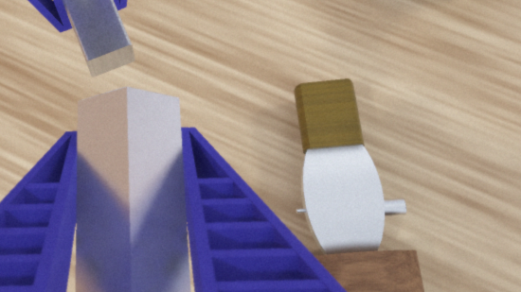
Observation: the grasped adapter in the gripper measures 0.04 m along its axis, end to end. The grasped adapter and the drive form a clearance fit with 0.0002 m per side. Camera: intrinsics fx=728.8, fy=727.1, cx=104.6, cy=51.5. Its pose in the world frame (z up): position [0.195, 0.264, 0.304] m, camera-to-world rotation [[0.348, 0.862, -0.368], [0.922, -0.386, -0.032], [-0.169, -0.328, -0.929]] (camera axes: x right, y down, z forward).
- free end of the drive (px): (111, 61)
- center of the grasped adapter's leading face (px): (129, 110)
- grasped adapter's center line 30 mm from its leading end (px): (133, 277)
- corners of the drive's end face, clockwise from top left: (85, 61), (132, 44), (135, 61), (92, 77)
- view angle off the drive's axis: 69°
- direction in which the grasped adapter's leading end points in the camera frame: [-0.01, -0.88, 0.48]
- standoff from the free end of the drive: 13 mm
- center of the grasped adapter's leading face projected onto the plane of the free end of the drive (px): (105, 51)
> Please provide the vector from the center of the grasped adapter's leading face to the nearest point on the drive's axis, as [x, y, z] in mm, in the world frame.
[0.0, 0.1, -6.3]
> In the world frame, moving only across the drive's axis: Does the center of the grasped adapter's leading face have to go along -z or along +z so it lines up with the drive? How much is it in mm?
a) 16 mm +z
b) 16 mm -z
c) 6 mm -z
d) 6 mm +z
c
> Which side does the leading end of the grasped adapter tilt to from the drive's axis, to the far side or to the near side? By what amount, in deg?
far side, 9°
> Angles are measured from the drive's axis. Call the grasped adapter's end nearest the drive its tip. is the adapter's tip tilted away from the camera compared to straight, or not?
yes
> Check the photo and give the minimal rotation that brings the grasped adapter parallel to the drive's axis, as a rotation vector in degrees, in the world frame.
[0, 9, 19]
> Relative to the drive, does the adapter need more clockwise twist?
No.
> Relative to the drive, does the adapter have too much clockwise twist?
Yes.
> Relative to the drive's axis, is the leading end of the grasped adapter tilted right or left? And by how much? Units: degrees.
right, 19°
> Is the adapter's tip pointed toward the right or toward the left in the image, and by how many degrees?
Toward the right, 19°
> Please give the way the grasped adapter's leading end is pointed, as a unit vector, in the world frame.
[-0.93, 0.32, -0.16]
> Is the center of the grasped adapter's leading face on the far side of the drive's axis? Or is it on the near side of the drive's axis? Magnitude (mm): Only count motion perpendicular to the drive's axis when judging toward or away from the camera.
near side, 6 mm
